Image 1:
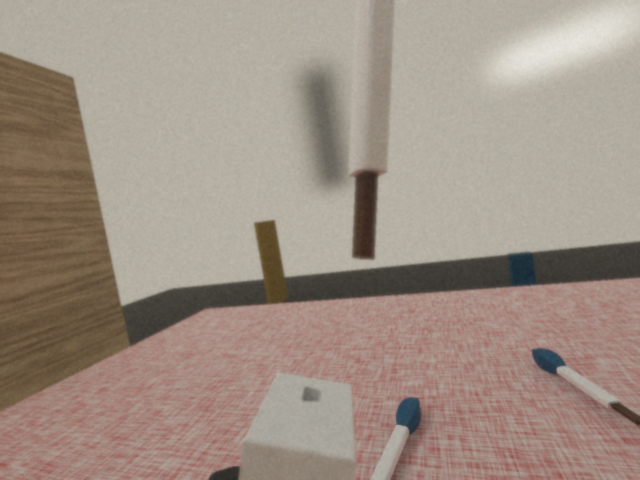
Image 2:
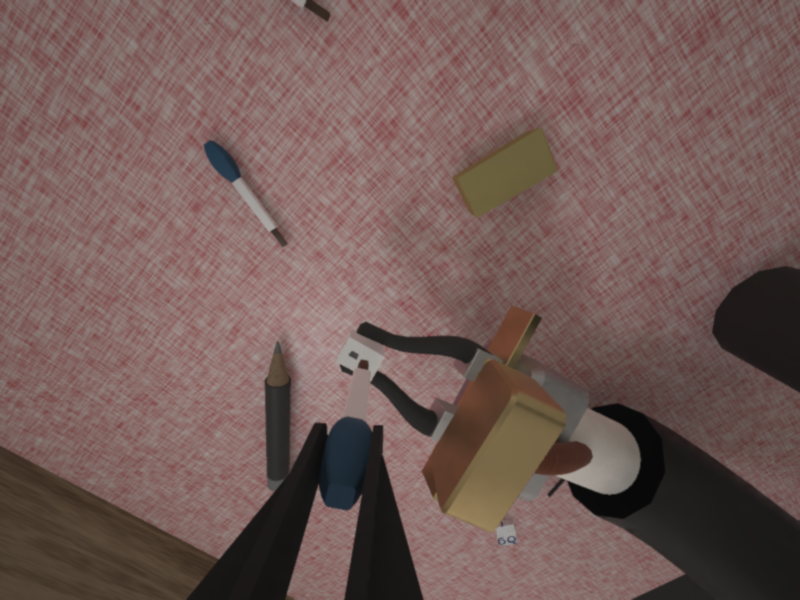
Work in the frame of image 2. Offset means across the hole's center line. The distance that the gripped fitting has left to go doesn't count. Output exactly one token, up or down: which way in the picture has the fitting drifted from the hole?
up
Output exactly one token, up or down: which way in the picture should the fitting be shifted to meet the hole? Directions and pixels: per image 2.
down
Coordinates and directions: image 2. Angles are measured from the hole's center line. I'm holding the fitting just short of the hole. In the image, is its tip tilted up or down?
Up
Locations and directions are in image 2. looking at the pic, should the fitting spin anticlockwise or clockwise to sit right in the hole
clockwise
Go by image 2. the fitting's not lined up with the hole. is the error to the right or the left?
to the right
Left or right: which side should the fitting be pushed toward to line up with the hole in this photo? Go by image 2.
left
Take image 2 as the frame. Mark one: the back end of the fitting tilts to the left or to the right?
left
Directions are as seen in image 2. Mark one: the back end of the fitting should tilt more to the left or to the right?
right
